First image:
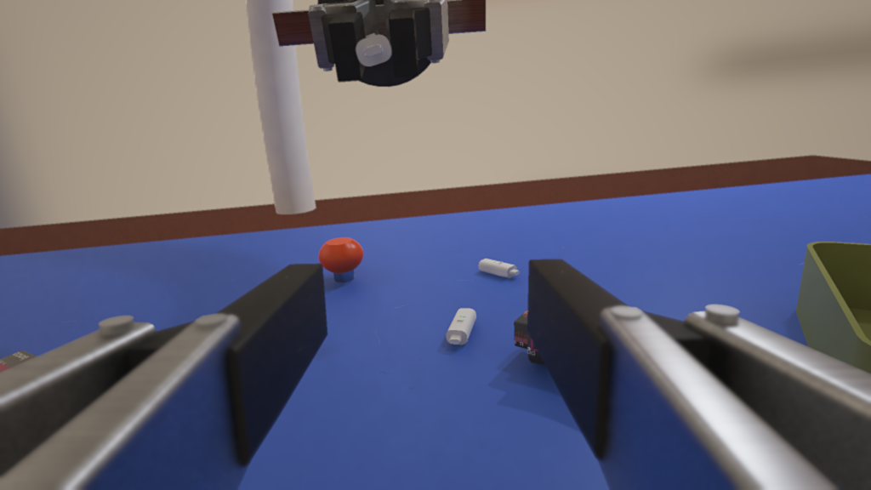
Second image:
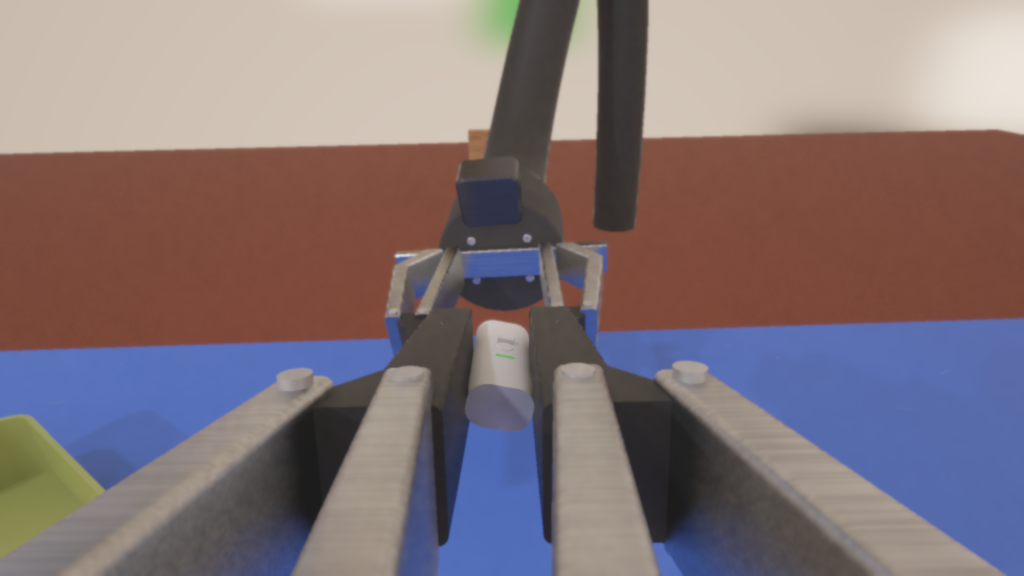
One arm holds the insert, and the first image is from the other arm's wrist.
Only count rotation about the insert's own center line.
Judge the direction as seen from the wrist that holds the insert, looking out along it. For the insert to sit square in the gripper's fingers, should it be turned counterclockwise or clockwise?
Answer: Counterclockwise
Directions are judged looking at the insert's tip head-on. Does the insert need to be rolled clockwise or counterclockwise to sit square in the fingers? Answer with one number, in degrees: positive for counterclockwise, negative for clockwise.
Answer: -13
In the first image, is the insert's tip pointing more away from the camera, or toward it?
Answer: Toward
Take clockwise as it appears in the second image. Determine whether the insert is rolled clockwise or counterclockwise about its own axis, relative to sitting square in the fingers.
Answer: Clockwise
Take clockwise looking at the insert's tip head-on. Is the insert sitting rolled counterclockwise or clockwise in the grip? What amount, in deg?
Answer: Counterclockwise, 13°
